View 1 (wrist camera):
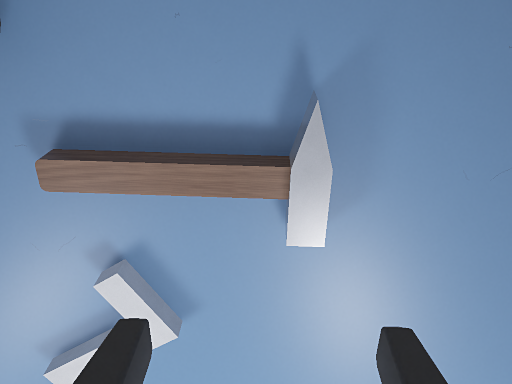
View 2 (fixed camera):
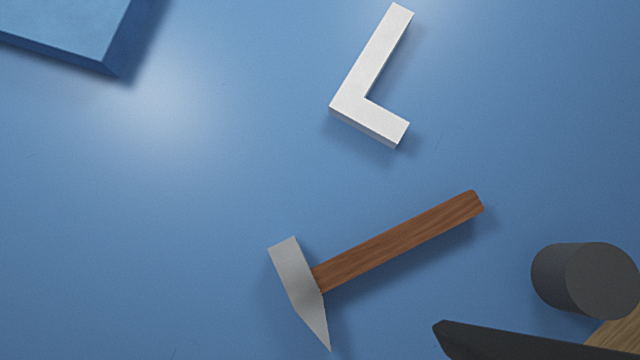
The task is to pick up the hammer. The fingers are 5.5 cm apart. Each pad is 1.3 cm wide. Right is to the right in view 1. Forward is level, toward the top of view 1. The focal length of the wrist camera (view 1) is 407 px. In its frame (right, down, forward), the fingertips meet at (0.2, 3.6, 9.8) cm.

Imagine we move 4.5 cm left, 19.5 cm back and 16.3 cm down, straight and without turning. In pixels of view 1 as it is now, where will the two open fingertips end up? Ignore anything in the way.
(177, 358) and (244, 360)

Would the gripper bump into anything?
No.

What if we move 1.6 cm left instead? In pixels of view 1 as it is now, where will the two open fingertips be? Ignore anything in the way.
(84, 332) and (309, 339)

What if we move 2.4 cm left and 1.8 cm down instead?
(82, 286) and (276, 291)

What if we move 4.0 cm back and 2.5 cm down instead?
(183, 366) and (345, 372)

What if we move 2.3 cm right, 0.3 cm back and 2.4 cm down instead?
(249, 283) and (435, 289)

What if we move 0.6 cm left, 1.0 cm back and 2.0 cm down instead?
(152, 308) and (336, 314)

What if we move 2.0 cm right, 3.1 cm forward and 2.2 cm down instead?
(237, 181) and (455, 186)

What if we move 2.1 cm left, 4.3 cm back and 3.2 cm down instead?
(131, 353) and (283, 358)

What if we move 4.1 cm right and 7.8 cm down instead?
(300, 193) and (435, 196)
